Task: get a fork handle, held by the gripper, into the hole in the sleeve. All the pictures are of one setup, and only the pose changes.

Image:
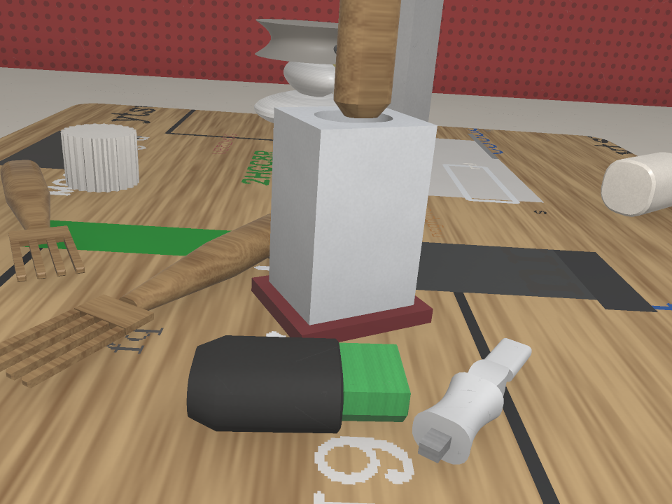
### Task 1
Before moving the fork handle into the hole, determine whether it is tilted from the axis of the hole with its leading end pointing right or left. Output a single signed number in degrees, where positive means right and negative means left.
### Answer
0

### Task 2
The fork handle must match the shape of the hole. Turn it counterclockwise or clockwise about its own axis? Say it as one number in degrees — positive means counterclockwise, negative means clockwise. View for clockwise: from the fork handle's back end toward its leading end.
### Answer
0

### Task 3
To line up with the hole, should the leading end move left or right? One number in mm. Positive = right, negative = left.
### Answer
-2.0

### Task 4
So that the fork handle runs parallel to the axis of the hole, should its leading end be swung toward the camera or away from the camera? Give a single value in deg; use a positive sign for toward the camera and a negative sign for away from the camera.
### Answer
0
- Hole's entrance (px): (353, 116)
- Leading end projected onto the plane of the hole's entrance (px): (361, 116)

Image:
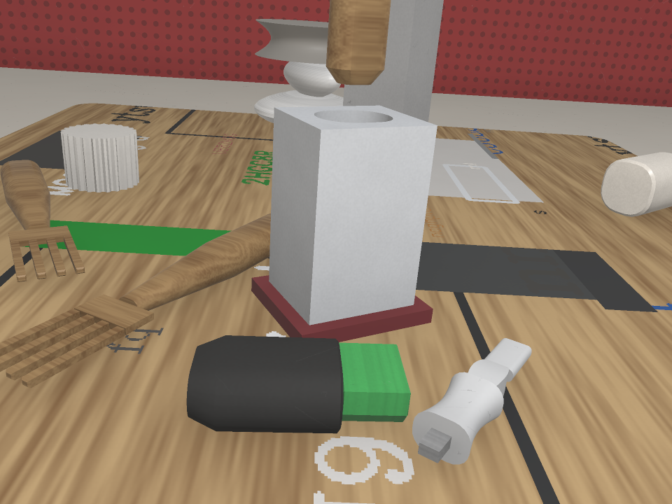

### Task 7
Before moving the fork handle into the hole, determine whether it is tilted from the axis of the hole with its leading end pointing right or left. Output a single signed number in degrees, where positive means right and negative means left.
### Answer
0

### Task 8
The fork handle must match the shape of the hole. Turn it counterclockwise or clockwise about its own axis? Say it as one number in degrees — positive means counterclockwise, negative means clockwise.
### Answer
0

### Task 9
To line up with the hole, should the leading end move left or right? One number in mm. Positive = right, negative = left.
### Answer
0.6

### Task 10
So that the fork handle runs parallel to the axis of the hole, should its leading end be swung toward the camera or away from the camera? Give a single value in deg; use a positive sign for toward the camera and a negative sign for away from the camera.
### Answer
0
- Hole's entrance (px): (353, 116)
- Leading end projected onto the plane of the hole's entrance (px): (351, 115)

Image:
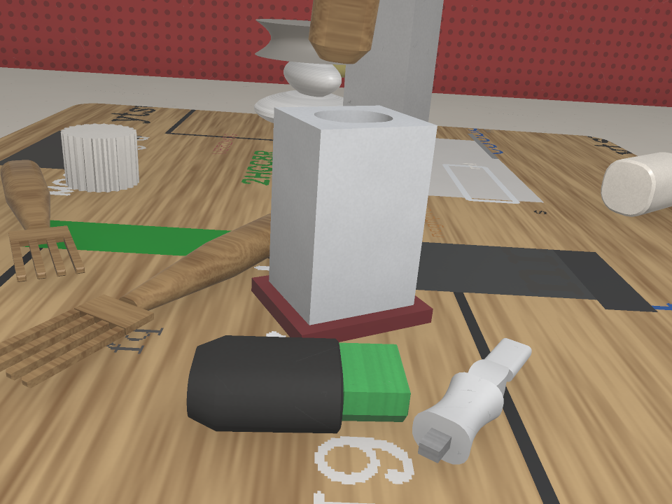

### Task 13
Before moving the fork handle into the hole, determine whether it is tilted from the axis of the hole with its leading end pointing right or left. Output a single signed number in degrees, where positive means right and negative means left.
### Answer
-5

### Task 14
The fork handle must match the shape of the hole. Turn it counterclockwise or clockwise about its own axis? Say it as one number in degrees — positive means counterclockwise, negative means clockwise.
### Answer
22

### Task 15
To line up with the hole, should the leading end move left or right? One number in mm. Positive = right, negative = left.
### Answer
5.4

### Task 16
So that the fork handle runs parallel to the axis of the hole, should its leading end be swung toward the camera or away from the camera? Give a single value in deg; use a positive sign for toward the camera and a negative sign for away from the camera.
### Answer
9
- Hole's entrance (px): (353, 116)
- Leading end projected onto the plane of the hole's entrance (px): (333, 116)

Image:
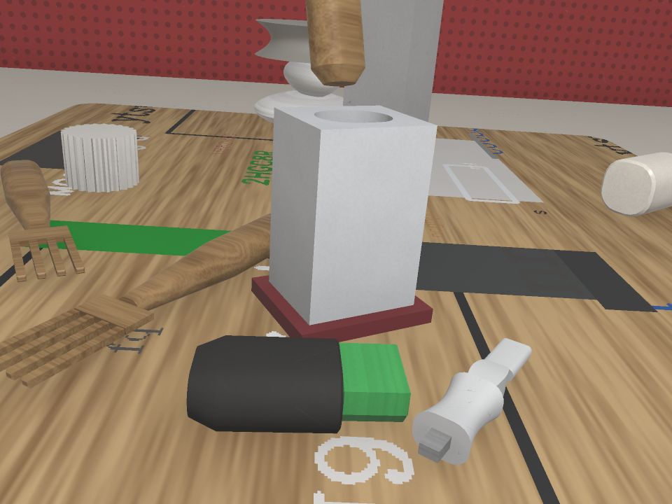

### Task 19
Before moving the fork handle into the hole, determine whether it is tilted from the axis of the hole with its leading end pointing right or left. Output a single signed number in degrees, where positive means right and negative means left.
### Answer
9

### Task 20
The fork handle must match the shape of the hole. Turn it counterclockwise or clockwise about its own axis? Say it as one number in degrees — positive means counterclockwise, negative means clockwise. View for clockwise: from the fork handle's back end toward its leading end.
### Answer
-20

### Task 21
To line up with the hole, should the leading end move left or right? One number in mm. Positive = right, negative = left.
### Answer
4.5

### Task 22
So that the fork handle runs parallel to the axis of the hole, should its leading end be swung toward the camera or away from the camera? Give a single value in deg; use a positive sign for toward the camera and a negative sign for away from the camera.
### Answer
-16
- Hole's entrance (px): (353, 116)
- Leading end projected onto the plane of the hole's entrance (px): (337, 114)

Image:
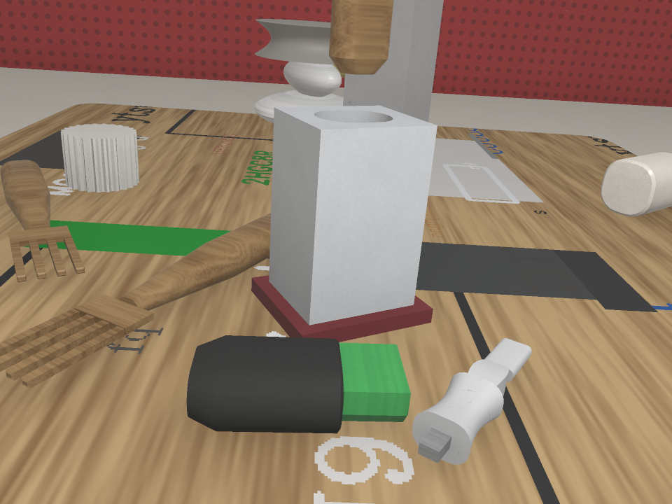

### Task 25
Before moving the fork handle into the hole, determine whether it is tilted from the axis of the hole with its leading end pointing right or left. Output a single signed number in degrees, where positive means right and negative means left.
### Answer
0

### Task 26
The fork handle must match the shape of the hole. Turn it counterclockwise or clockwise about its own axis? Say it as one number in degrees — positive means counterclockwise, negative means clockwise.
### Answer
0

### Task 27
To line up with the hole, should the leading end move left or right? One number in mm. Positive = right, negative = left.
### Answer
0.0

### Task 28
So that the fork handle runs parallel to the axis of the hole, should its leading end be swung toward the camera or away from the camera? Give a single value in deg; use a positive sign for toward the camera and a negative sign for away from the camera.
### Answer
0
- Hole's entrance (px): (353, 116)
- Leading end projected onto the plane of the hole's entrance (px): (353, 116)

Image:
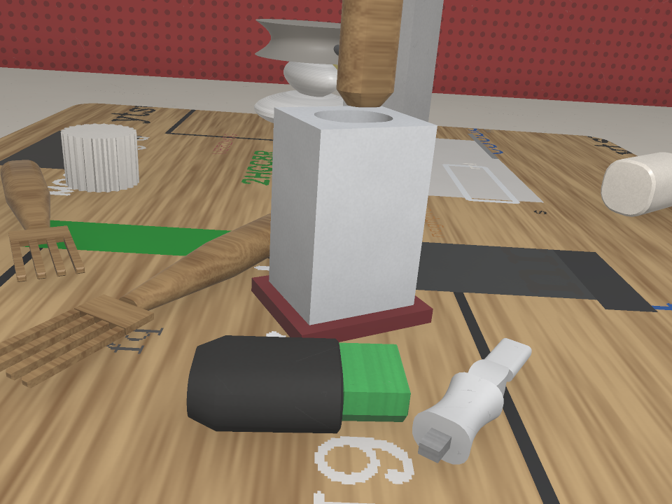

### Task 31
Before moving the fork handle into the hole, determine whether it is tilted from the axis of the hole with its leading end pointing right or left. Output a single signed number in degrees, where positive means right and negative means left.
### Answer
0

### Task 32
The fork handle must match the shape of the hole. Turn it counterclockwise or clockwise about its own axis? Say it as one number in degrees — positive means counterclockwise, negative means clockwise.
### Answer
0

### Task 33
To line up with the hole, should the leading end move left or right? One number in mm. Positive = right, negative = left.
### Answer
-2.5

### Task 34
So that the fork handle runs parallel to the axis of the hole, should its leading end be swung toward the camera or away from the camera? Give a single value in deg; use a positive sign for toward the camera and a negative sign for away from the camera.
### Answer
0
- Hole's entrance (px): (353, 116)
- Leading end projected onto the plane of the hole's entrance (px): (362, 115)

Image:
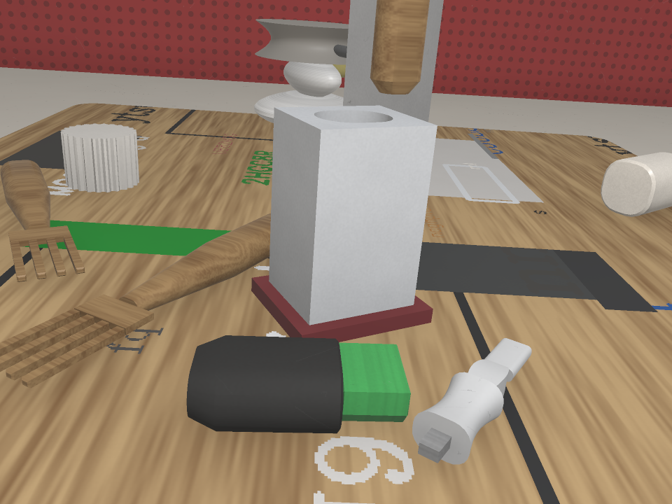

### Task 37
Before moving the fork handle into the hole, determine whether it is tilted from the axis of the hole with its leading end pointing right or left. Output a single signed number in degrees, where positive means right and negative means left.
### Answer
0

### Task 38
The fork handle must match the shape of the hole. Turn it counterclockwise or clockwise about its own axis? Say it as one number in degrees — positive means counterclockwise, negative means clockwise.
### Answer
0

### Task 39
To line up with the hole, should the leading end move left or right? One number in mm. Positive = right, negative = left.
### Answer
-10.9

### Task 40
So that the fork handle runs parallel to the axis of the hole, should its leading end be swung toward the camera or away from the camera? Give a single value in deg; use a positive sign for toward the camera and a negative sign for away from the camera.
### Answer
0
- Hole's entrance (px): (353, 116)
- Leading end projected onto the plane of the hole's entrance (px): (392, 103)

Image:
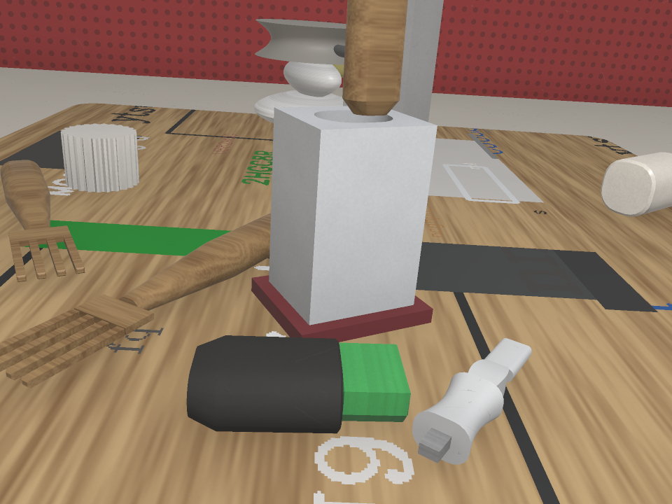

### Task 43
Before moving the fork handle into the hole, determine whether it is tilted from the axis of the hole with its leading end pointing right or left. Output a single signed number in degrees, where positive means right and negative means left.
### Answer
1

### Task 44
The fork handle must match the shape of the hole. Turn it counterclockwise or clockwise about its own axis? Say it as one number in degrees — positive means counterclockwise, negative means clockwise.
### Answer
2

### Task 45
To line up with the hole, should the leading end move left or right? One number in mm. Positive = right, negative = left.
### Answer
-4.3

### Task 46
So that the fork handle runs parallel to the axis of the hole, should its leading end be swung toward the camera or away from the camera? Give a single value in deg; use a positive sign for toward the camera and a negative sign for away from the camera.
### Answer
-2
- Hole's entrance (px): (353, 116)
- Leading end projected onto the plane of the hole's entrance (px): (369, 115)
